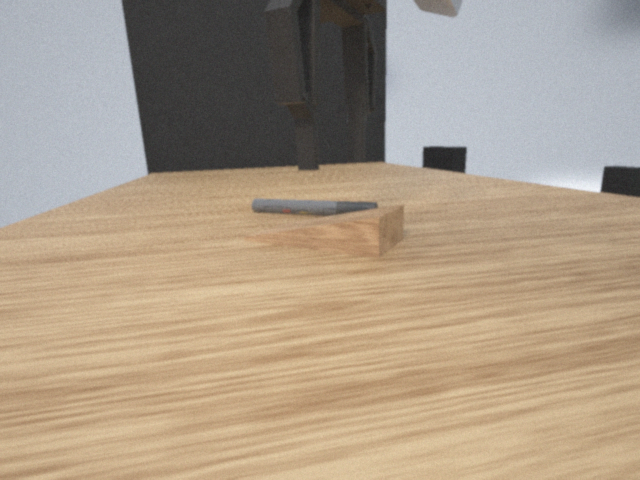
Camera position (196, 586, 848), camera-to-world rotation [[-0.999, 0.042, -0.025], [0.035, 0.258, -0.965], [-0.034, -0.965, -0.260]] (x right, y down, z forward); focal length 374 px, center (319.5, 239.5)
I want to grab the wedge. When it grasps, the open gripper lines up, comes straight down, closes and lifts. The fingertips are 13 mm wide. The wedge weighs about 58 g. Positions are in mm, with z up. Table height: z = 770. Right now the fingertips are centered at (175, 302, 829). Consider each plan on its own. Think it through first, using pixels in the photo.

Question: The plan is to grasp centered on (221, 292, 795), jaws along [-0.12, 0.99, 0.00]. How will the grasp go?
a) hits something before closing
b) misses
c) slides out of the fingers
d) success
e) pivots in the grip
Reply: Open fingertips: (275, 202) and (280, 220)
Their height above the table: 25 mm
Way in: clear.
Between the pads: nothing. They close 13 mm short of it.
Answer: b

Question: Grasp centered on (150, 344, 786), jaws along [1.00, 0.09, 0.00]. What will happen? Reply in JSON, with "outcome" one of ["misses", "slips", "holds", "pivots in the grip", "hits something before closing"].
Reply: Open fingertips: (321, 236) and (434, 229)
Their height above the table: 16 mm
Way in: clear.
The fingers overlap it by 11 mm from their tips.
They meet a corner or a slope.
That's too steep for friction to hold.
Answer: {"outcome": "slips"}

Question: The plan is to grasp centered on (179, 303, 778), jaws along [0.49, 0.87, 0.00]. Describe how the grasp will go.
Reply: Open fingertips: (308, 245) and (351, 222)
Their height above the table: 8 mm
Way in: clear.
The fingers overlap it by 12 mm from their tips.
Width at the pads: 52 mm
Once gripped, the pads press on it head-on.
Weight: about 58 g
Center of mass: (339, 230), 5 mm horizontally from the middle of where it's gripped
The pads can hold that.
Answer: It's held firmly, and lifts cleanly.

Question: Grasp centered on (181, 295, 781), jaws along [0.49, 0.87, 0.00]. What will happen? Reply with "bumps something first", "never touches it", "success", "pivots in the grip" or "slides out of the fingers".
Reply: Open fingertips: (304, 238) and (347, 217)
Their height above the table: 11 mm
Way in: clear.
The fingers overlap it by 8 mm from their tips.
Width at the pads: 52 mm
Once gripped, the pads press on it head-on.
Weight: about 58 g
Center of mass: (339, 230), 11 mm horizontally from the middle of where it's gripped
The pads can hold that.
Answer: success

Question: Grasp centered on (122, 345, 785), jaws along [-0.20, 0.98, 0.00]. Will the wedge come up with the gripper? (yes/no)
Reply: Open fingertips: (396, 222) and (454, 249)
Their height above the table: 15 mm
Way in: a finger hits the wedge at (401, 205).
Answer: no

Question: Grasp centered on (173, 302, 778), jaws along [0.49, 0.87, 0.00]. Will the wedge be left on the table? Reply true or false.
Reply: Open fingertips: (316, 244) and (358, 221)
Their height above the table: 8 mm
Way in: clear.
The fingers overlap it by 13 mm from their tips.
Width at the pads: 52 mm
Once gripped, the pads press on it head-on.
Weight: about 58 g
Center of mass: (339, 230), 0 mm horizontally from the middle of where it's gripped
The pads can hold that.
Answer: false

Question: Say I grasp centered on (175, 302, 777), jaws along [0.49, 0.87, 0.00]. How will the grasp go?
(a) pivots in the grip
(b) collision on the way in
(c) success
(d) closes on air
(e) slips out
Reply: Open fingertips: (313, 245) and (355, 222)
Their height above the table: 7 mm
Way in: clear.
The fingers overlap it by 13 mm from their tips.
Width at the pads: 52 mm
Once gripped, the pads press on it head-on.
Weight: about 58 g
Center of mass: (339, 230), 2 mm horizontally from the middle of where it's gripped
The pads can hold that.
Answer: c

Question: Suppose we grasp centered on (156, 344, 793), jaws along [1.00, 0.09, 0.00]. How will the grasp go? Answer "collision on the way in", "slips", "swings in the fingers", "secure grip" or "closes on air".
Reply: Open fingertips: (312, 227) and (426, 220)
Their height above the table: 23 mm
Way in: clear.
The fingers overlap it by 4 mm from their tips.
They meet a corner or a slope.
That's too steep for friction to hold.
Answer: slips
